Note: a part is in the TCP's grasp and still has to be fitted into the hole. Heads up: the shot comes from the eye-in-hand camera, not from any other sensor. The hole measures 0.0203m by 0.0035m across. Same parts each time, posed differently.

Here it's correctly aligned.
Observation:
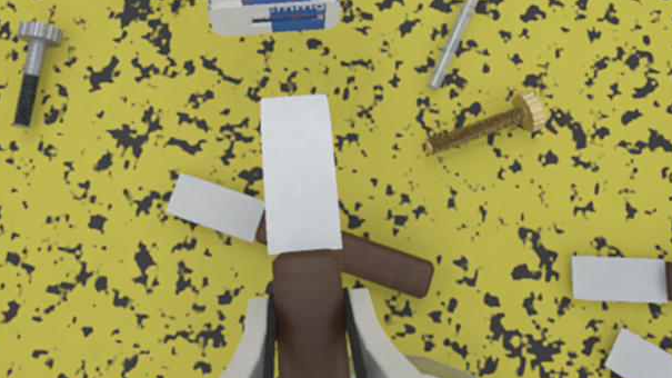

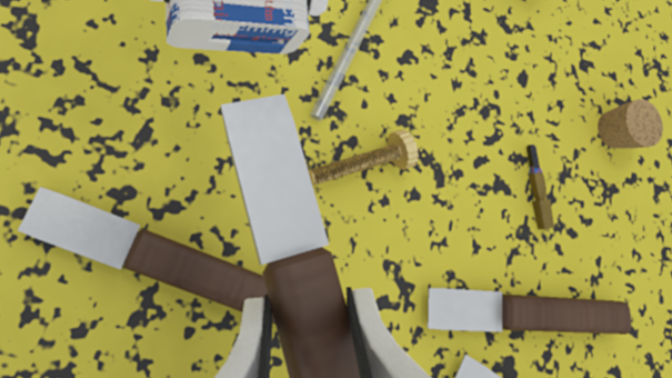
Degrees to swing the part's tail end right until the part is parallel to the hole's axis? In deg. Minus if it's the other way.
-11
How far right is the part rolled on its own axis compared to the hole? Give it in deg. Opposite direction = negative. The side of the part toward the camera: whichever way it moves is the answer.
1
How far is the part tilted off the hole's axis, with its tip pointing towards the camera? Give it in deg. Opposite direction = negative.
4
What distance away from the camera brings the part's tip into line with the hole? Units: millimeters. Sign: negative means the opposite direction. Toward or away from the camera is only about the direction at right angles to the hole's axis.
-3
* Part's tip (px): [252, 100]
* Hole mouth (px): [250, 40]
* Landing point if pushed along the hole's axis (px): [249, 44]
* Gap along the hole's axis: 16 mm

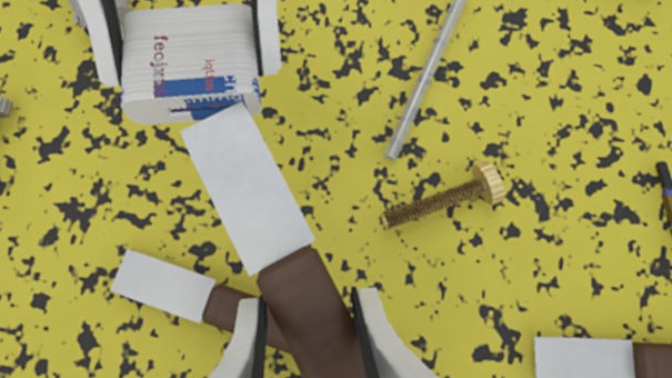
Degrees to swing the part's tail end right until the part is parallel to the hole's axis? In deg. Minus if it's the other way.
-24
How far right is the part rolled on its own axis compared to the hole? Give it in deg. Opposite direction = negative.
0
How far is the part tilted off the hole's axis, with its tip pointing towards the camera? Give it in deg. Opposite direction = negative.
3
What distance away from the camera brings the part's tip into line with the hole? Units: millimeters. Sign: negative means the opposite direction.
5
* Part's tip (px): [211, 116]
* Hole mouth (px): [207, 110]
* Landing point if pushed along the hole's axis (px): [211, 103]
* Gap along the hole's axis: 4 mm

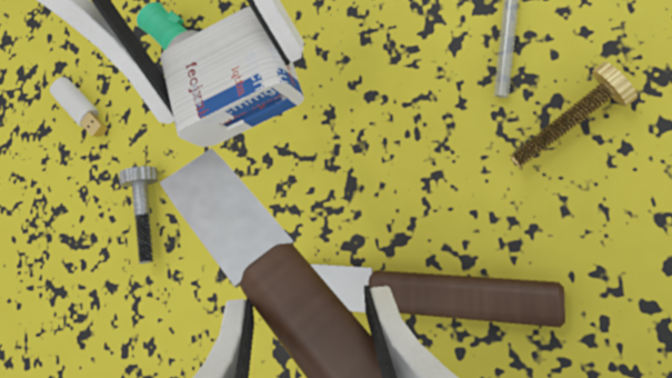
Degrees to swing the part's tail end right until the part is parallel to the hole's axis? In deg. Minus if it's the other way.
-21
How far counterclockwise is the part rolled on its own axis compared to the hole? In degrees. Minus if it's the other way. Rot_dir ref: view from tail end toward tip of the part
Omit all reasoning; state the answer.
-23
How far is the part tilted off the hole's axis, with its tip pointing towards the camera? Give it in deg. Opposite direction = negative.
-17
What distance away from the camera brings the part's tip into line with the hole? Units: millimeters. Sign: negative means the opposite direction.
-12
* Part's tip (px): [186, 165]
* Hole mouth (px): [254, 113]
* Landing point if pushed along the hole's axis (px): [182, 149]
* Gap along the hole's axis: 5 mm
